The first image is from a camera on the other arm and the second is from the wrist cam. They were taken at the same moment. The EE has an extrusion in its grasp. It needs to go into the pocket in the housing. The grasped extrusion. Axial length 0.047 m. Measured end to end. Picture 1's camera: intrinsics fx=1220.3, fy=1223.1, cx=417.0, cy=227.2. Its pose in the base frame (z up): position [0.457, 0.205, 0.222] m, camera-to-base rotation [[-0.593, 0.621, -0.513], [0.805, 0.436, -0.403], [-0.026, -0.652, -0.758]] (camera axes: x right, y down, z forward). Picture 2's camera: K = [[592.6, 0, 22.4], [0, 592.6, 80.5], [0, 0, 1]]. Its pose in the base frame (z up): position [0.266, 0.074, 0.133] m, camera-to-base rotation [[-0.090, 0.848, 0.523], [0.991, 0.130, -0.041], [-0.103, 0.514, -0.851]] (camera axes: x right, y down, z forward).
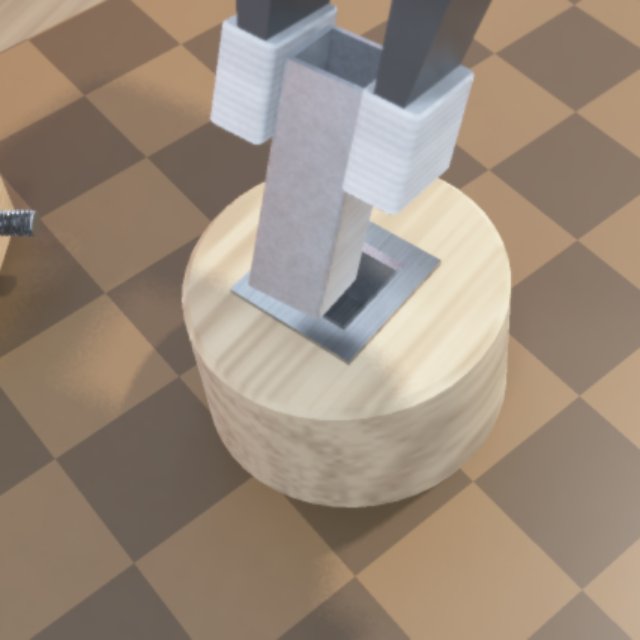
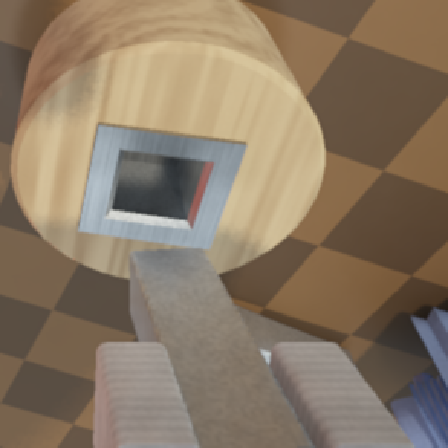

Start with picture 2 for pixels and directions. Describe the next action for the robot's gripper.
Swing the extrusion's tail end 9° left and 15° away from the camera, pivoting on its tip. Turn it 10° clockwise, as seen from its tail end. Move the extrusion 12.6 mm towards the camera. Then guide it straight in.
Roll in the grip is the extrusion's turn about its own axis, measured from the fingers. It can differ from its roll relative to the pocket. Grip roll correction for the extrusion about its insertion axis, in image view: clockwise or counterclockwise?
clockwise
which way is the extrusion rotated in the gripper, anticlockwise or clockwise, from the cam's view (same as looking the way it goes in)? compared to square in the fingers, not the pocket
anticlockwise
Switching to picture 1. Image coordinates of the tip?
(302, 280)
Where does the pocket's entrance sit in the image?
(336, 274)
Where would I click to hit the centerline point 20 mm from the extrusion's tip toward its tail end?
(320, 193)
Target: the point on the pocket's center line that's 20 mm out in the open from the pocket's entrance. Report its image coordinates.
(328, 206)
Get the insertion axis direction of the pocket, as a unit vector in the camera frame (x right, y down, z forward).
[0.03, 0.65, 0.76]
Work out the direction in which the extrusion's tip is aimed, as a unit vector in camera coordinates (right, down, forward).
[-0.21, 0.77, 0.60]
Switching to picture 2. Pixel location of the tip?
(166, 282)
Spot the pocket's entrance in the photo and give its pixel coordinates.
(157, 191)
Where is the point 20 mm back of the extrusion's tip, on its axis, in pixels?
(194, 349)
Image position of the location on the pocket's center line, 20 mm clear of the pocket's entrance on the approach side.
(167, 264)
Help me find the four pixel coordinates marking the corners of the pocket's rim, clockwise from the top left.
(124, 155), (206, 166), (187, 225), (111, 214)
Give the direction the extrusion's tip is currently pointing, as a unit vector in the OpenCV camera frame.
[0.00, -0.25, 0.97]
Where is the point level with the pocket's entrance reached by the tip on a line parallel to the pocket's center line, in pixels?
(160, 234)
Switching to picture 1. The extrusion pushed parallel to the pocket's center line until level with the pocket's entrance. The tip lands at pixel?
(309, 323)
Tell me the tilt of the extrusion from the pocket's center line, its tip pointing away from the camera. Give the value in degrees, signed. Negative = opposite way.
-9
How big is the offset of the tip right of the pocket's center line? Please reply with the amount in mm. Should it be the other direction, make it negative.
-6.4
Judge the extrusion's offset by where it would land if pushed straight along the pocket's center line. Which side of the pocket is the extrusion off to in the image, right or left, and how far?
Left, 6.4 mm
